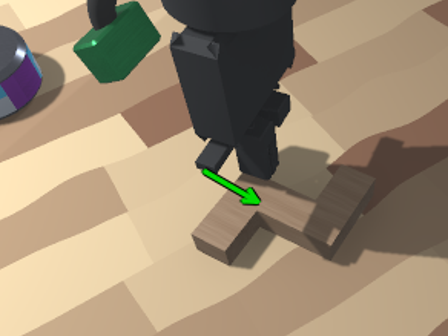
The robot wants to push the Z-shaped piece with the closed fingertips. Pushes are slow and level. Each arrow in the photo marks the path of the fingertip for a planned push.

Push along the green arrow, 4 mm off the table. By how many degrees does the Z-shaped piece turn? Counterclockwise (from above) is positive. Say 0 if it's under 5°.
0
